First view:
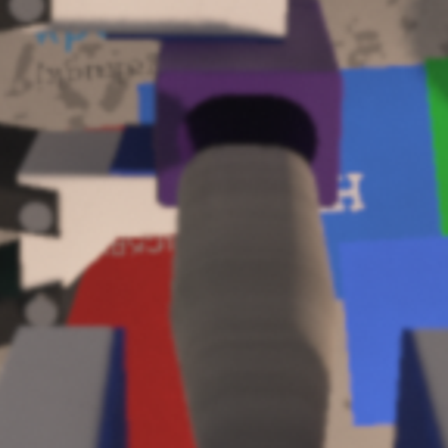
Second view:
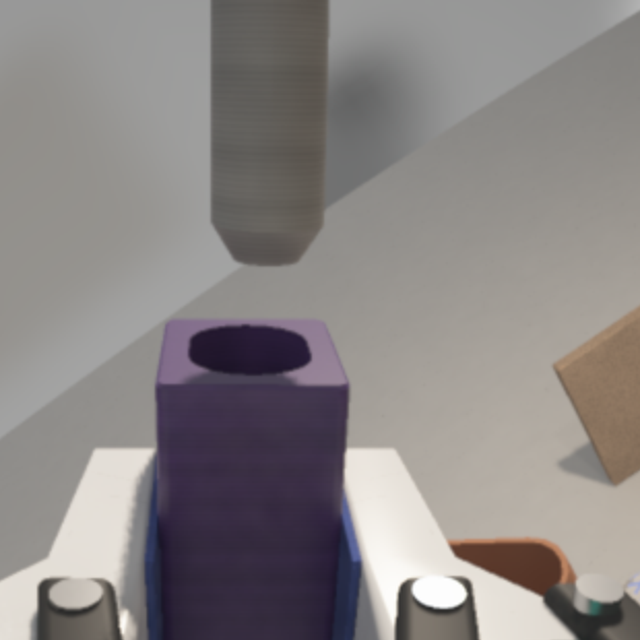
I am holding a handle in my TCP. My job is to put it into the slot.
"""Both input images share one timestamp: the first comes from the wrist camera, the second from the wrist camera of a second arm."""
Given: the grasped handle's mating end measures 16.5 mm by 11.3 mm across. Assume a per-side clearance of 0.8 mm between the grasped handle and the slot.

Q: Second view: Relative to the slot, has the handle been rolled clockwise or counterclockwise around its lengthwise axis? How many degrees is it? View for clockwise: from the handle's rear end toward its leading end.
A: 0.2° clockwise

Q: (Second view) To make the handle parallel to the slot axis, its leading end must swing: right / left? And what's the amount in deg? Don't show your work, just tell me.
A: 0.0°

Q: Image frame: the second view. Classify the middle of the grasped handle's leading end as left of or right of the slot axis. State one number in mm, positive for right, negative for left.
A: 1.6

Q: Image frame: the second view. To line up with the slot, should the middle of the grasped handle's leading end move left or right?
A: left
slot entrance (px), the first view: (248, 141)
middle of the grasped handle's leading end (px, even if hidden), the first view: (246, 179)
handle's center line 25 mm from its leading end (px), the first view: (250, 261)
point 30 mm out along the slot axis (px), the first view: (253, 229)
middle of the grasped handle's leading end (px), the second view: (265, 256)
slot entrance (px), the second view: (249, 347)
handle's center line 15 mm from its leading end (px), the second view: (267, 111)
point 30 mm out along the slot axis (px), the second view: (252, 63)
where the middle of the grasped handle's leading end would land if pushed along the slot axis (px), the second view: (263, 349)
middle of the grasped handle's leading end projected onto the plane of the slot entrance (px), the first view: (244, 152)

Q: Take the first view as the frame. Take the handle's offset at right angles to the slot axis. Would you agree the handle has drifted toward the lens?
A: No

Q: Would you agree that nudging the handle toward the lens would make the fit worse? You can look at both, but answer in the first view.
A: No

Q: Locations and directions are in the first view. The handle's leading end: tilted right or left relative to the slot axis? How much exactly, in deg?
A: 0.0°
